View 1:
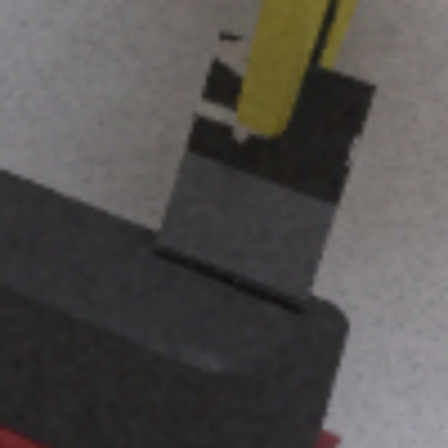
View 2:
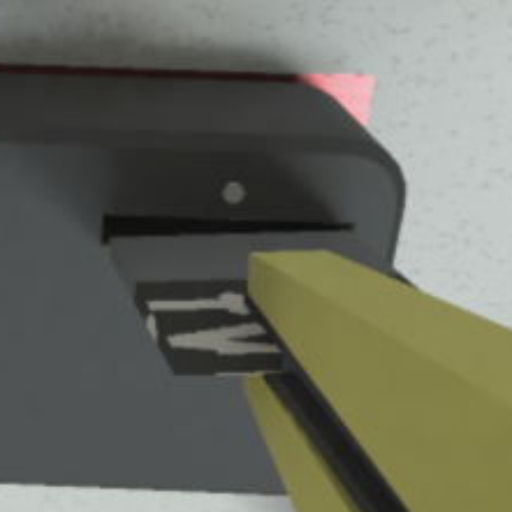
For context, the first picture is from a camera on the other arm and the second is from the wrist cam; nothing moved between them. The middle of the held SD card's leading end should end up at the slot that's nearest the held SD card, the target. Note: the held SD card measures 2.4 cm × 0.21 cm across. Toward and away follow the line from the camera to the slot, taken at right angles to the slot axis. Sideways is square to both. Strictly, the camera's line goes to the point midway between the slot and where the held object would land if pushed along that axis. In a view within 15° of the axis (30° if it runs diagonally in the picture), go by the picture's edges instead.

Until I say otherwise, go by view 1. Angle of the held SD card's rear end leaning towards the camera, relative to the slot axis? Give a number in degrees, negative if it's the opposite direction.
-6

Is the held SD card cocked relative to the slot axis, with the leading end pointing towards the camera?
yes

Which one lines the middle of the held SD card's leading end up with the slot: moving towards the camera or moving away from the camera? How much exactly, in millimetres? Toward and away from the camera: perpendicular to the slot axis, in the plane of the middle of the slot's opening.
away, 0.2 mm

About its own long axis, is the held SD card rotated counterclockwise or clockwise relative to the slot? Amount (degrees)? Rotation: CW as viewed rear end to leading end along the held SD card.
counterclockwise, 4°

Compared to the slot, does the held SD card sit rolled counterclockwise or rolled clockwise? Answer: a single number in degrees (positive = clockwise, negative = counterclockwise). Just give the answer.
-4

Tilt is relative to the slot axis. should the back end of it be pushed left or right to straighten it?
left
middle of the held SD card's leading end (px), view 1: (231, 271)
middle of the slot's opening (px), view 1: (229, 282)
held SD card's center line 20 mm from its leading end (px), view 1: (272, 139)
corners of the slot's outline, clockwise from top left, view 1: (151, 253), (162, 250), (309, 310), (299, 314)
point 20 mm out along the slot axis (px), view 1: (263, 150)
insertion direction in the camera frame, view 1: [-0.26, 0.93, 0.25]
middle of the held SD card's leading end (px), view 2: (229, 243)
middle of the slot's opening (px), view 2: (226, 234)
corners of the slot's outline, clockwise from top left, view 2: (104, 215), (353, 225), (348, 253), (101, 243)
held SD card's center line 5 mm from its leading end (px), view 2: (241, 258)
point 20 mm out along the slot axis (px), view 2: (277, 322)
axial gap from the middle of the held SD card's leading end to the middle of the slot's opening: 1.6 mm
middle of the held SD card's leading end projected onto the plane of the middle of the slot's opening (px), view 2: (225, 237)
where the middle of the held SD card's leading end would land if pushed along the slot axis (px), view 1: (228, 282)

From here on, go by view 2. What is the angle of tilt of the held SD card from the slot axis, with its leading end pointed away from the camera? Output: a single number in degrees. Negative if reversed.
5

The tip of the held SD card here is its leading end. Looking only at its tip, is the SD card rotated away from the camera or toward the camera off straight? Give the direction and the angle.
Away from the camera, 5°
